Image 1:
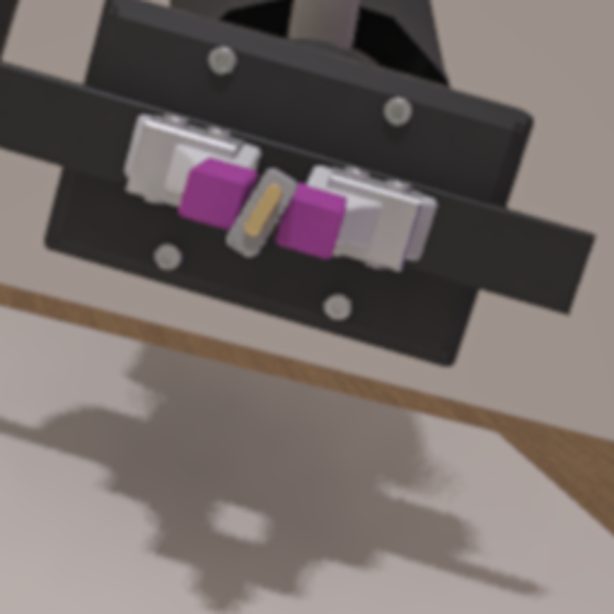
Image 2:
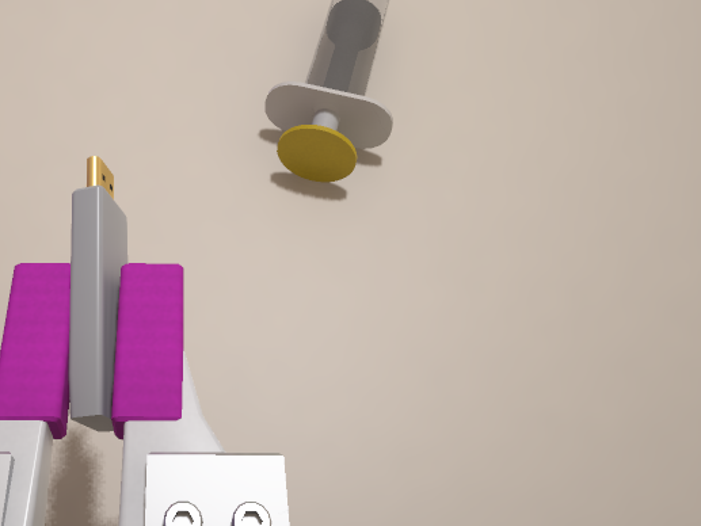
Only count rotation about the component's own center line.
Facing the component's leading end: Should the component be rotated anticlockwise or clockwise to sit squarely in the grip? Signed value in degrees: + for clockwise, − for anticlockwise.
-15
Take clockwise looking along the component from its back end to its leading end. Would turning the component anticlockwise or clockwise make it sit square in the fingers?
clockwise
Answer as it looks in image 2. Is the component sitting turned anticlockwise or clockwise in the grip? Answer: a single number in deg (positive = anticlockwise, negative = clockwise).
15
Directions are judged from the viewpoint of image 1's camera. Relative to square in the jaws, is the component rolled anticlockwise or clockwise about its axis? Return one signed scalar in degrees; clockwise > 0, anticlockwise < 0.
15
